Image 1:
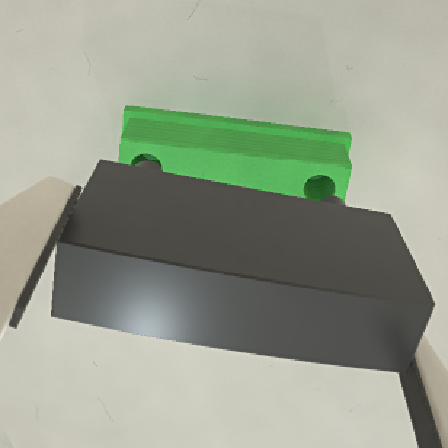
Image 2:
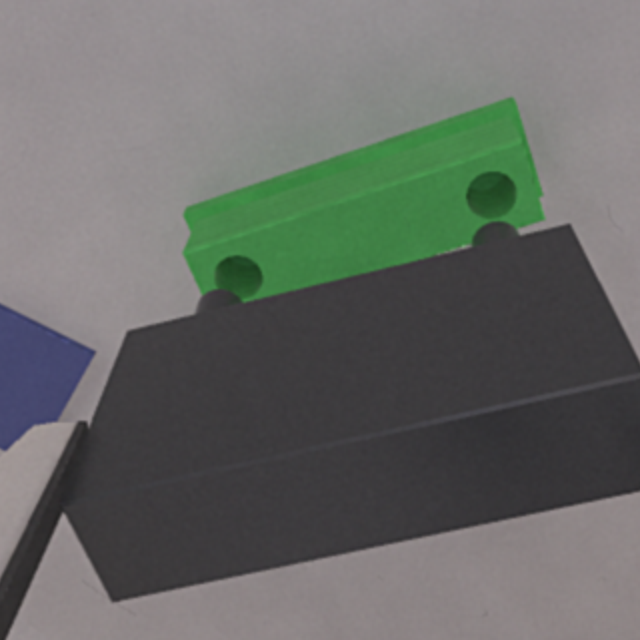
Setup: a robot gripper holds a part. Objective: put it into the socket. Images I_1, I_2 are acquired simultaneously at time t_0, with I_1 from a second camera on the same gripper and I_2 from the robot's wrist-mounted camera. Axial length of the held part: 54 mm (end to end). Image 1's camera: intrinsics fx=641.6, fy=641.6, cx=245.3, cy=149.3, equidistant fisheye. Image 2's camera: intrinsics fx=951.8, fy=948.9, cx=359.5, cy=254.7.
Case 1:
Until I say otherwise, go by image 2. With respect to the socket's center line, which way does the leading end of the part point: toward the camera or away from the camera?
toward
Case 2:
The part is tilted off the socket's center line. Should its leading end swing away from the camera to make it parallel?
yes
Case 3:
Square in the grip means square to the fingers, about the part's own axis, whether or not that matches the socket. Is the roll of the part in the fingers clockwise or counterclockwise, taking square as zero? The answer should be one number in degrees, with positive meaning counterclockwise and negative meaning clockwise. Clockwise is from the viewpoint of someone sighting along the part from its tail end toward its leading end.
15
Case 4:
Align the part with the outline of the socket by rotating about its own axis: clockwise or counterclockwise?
counterclockwise
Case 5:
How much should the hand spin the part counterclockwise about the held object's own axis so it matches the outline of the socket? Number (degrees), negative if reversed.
4
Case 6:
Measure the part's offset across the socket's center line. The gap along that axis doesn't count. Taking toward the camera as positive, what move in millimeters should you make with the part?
2 mm
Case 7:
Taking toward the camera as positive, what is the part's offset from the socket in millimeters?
-2 mm
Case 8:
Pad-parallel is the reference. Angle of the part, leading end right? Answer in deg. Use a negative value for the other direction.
-1
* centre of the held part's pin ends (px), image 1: (240, 192)
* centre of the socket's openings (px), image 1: (233, 179)
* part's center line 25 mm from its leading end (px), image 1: (241, 238)
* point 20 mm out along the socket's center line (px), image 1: (231, 215)
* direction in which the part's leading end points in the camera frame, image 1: [-0.02, -0.34, 0.94]
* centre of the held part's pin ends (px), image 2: (356, 275)
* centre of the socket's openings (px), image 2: (362, 237)
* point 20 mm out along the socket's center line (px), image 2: (363, 285)
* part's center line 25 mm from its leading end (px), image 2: (358, 357)
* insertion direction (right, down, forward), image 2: [0.00, -0.39, 0.92]
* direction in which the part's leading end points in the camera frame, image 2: [-0.01, -0.45, 0.89]
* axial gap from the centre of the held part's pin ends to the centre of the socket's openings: 11 mm
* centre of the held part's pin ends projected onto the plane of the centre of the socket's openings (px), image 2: (356, 249)
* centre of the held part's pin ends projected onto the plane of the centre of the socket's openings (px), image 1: (240, 173)
